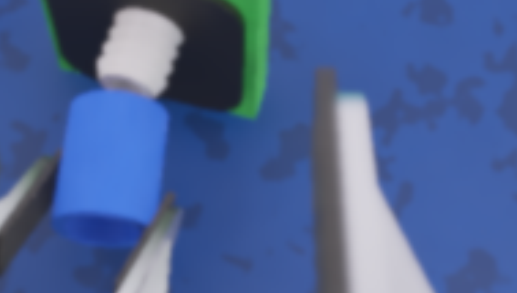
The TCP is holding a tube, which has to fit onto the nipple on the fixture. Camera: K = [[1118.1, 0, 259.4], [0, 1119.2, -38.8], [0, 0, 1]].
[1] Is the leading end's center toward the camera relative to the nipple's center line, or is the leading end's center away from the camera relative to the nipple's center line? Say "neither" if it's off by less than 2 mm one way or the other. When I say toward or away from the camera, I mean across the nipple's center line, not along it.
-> away
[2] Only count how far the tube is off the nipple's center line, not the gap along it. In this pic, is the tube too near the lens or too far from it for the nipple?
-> Too far
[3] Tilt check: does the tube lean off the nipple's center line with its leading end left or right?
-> left
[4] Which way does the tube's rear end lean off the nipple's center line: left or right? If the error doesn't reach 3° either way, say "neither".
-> right
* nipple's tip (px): (126, 87)
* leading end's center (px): (119, 111)
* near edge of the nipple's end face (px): (130, 77)
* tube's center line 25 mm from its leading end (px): (103, 223)
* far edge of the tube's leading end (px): (112, 130)
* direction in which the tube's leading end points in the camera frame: [0.06, -0.83, 0.55]
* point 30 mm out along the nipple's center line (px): (76, 219)
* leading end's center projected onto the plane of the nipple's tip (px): (124, 98)
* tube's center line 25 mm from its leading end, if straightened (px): (79, 219)
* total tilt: 12°
